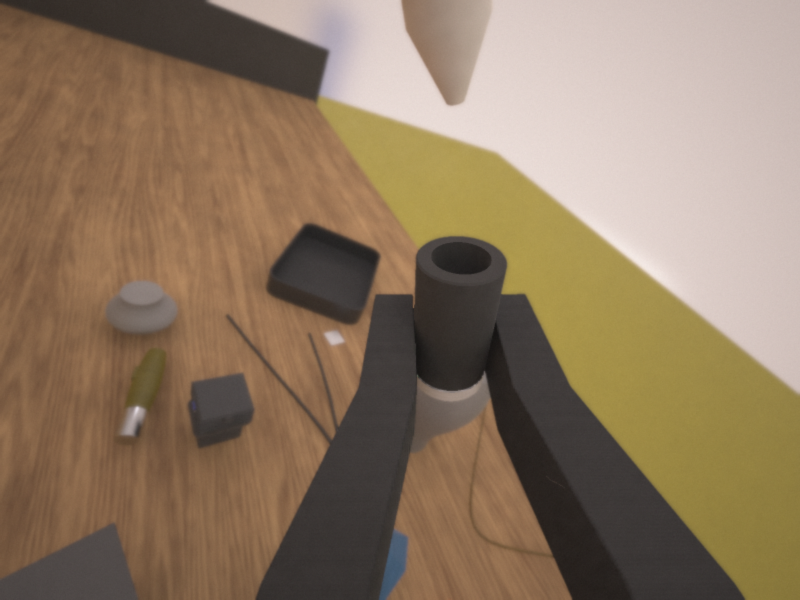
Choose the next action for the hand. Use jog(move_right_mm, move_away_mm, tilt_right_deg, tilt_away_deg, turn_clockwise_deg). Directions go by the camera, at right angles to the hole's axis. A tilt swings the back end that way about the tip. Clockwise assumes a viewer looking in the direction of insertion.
jog(3.8, 2.6, 10, 9, 0)
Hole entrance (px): (461, 257)
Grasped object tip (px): (455, 101)
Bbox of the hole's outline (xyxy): [431, 242, 491, 274]
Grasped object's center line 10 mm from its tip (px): (448, 24)
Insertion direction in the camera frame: [0.00, 0.78, 0.63]
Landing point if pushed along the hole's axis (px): (442, 262)
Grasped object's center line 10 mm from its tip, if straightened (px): (462, 21)
